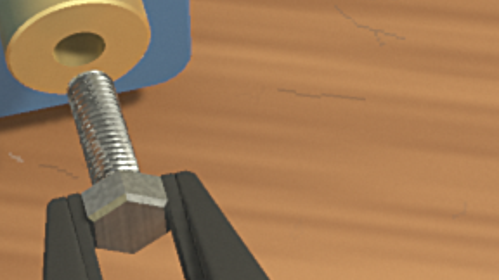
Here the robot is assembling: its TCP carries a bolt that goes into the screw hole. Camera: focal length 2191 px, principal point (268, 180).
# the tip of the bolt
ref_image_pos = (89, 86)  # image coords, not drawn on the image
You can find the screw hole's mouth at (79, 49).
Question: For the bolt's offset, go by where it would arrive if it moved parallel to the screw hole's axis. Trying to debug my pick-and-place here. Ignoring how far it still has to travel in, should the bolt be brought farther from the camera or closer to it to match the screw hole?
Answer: Farther
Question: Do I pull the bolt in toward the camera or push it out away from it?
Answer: Push it out away from the camera, 0.7 mm.
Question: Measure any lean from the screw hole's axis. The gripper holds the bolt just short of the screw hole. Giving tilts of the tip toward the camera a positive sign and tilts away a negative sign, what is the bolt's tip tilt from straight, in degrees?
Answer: -8°
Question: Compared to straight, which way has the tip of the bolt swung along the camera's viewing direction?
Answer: Away from the camera
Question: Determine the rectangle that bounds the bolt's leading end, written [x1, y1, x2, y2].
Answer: [66, 69, 113, 103]
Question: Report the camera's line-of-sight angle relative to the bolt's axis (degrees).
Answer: 45°
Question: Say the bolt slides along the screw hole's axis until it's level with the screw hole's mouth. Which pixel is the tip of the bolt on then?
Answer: (78, 46)
